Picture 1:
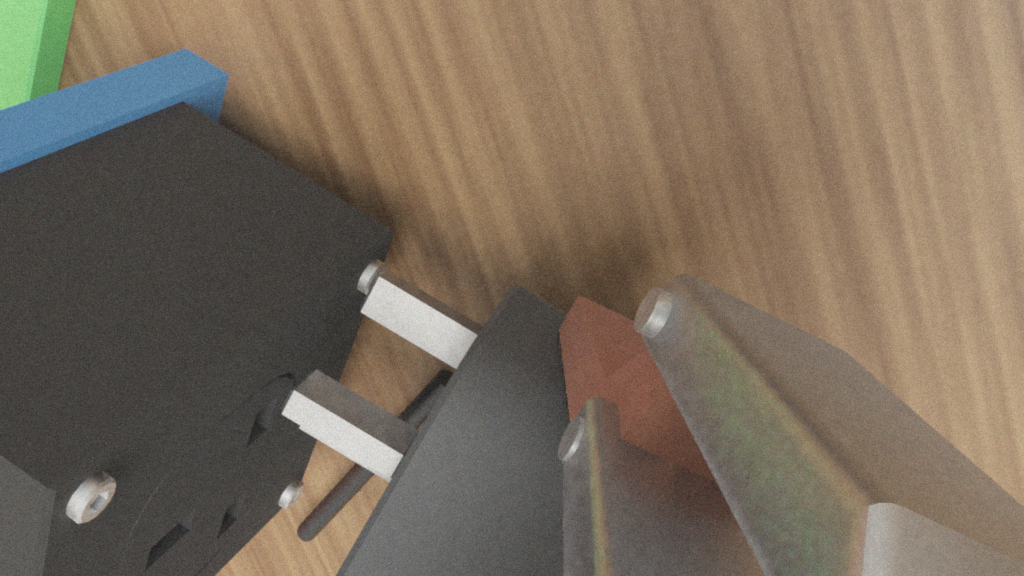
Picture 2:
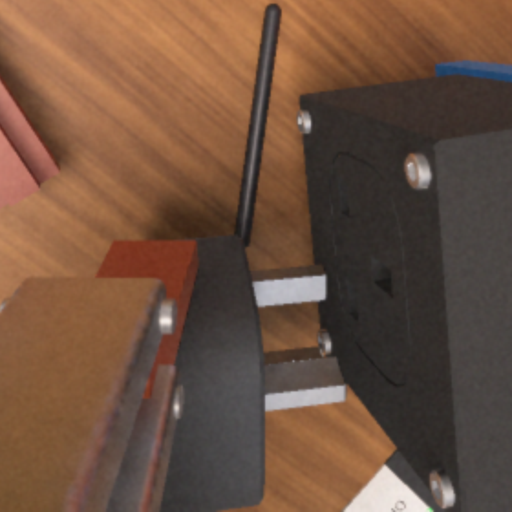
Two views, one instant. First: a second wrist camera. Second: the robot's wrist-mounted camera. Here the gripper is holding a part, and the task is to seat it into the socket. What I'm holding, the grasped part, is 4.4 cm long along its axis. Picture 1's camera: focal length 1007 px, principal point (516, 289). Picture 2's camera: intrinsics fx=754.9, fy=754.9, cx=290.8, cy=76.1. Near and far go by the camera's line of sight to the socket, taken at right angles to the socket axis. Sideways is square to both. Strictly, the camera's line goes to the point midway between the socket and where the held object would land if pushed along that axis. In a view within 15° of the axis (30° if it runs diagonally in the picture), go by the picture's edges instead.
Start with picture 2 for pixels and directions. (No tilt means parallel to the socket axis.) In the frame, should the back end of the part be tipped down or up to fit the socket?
down

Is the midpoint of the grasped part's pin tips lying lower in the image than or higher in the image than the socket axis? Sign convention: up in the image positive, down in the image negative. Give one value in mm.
-15.4

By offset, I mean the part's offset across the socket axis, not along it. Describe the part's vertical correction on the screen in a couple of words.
Move it up

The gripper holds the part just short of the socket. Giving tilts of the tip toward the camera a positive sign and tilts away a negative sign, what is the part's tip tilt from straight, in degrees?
+5°

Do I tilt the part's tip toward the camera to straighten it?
No.

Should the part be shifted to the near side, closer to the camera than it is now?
Yes

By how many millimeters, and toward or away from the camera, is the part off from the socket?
20.9 mm away from the camera.

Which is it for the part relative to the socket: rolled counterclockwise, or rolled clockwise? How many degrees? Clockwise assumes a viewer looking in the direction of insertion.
16 degrees clockwise
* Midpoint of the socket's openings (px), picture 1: (205, 506)
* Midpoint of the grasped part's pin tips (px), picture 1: (316, 370)
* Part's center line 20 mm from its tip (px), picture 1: (437, 442)
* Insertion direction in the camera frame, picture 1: [-0.84, -0.52, 0.15]
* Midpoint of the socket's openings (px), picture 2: (365, 263)
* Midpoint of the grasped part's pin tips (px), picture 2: (333, 352)
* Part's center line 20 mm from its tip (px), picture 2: (239, 363)
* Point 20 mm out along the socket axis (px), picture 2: (266, 283)
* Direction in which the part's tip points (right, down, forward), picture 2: [0.98, -0.05, 0.17]
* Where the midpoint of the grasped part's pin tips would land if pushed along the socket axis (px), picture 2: (352, 348)
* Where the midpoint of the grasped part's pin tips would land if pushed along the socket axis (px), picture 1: (293, 354)

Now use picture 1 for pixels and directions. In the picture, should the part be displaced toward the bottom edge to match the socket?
Yes

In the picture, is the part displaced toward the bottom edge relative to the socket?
No
